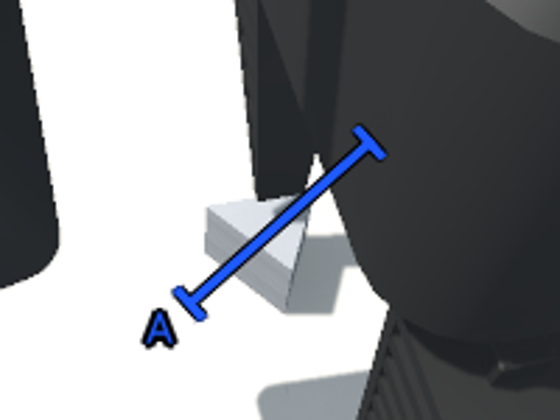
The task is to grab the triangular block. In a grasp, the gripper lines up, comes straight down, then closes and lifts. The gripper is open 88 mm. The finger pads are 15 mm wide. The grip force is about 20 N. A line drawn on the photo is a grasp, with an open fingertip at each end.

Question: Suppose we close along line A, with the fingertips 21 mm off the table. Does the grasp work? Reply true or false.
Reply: true
